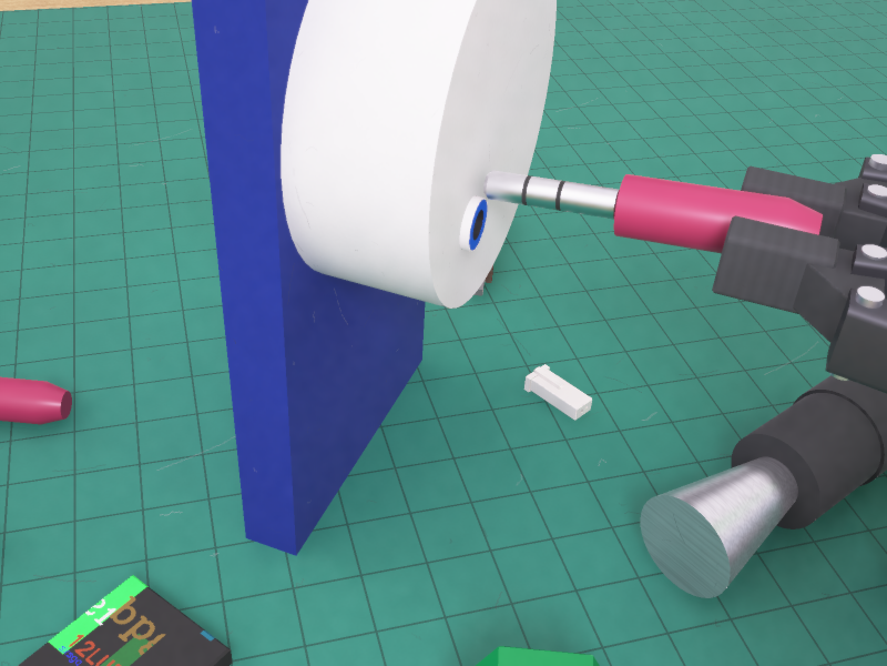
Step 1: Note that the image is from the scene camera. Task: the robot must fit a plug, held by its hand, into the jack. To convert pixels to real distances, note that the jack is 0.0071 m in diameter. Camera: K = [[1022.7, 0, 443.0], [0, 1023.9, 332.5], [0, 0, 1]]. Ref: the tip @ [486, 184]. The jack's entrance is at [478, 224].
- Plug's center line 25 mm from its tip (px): [598, 201]
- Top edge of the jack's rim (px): [482, 209]
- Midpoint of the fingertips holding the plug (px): [730, 226]
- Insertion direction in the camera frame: [-0.93, -0.26, 0.25]
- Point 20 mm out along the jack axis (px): [564, 246]
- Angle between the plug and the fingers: 5 deg
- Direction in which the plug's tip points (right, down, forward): [-0.93, -0.19, 0.31]
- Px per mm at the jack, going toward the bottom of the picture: 4.5
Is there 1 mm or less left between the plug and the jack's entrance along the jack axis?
Yes
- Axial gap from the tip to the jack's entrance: 0.3 mm
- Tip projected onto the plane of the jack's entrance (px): [485, 183]
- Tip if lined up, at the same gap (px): [479, 225]
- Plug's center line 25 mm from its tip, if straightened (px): [597, 210]
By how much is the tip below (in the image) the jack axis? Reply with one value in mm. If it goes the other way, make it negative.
-9.1
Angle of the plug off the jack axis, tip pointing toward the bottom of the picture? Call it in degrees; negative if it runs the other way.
4
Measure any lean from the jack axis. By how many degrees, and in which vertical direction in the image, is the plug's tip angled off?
4° down
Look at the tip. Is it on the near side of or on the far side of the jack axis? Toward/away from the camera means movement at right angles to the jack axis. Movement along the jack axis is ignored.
Near side
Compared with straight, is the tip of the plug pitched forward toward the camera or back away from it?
The tip is pitched back away from the camera.
